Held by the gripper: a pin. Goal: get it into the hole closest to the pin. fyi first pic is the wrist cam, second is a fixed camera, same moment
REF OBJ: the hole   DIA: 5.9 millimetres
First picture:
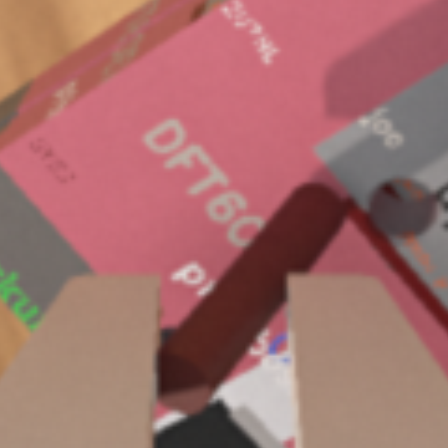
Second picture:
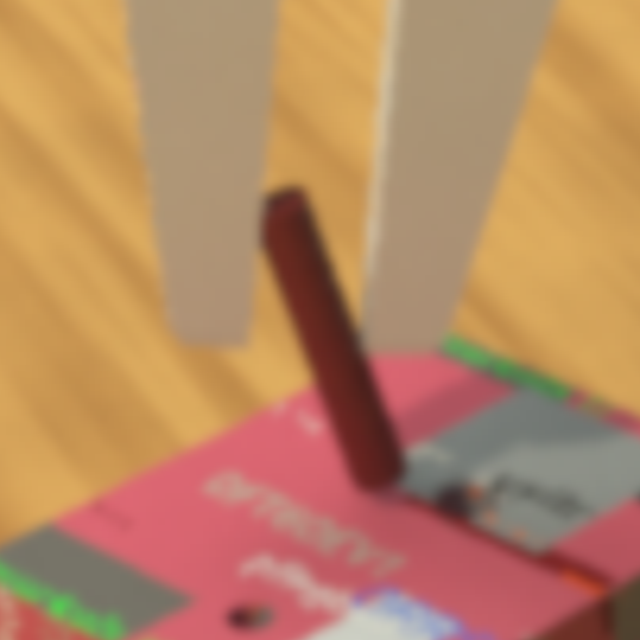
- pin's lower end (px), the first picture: (317, 209)
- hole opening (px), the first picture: (403, 212)
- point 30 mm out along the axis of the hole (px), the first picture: (378, 429)
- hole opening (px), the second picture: (466, 496)
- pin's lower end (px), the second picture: (380, 475)
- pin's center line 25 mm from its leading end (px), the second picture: (286, 226)
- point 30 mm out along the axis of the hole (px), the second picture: (453, 179)
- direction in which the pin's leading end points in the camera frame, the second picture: [0.31, 0.85, 0.42]
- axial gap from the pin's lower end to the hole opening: 2.3 mm
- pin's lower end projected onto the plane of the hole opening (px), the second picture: (382, 498)
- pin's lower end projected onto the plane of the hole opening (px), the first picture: (319, 196)
